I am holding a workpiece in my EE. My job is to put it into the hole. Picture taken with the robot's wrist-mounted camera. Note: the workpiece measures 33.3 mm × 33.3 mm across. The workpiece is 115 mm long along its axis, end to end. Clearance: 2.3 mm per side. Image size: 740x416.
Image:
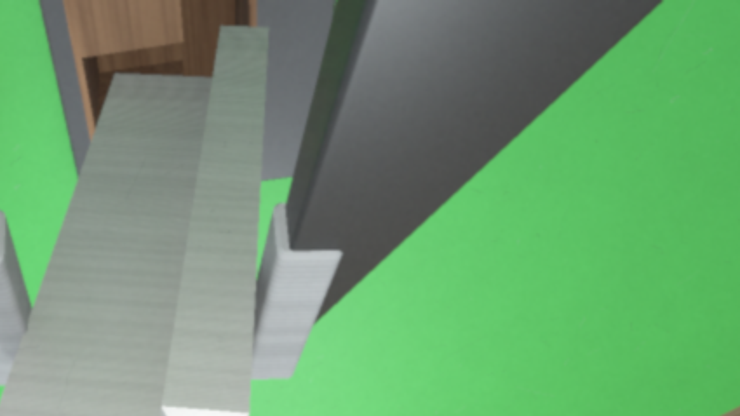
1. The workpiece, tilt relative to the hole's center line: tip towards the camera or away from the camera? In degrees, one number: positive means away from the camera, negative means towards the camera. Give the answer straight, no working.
1.2
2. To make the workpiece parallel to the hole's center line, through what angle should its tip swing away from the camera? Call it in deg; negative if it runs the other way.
-1.2
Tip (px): (187, 104)
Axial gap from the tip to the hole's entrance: 4.5 mm
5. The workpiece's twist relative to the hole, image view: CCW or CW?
CW
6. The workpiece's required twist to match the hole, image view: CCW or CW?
CCW
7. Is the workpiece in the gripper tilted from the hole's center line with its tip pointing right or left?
Right
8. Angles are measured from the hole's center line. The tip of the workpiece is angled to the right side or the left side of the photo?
It is angled to the right side.
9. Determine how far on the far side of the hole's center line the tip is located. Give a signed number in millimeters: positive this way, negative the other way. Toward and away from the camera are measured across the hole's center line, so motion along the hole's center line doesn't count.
2.6
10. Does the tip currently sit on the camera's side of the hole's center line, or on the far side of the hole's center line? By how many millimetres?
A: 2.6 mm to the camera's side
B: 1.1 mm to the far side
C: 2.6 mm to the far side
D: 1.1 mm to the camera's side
C
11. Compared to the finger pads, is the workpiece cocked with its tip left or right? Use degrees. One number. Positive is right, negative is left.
8.3
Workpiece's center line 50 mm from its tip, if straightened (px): (202, 226)
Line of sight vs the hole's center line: 22.7°
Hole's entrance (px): (168, 87)
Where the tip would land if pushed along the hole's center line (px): (186, 95)
